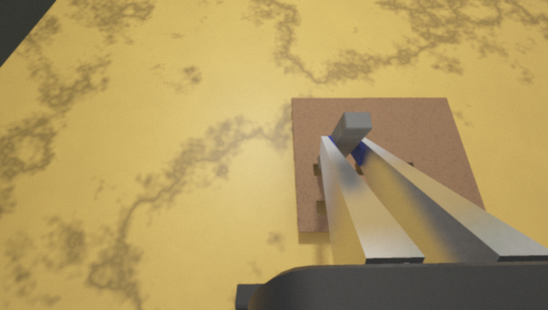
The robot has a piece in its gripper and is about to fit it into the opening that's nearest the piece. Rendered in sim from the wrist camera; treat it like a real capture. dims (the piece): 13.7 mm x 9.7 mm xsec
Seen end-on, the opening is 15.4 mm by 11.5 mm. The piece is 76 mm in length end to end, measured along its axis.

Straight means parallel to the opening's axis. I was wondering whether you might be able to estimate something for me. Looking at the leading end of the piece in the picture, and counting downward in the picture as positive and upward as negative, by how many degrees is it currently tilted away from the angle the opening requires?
-3°
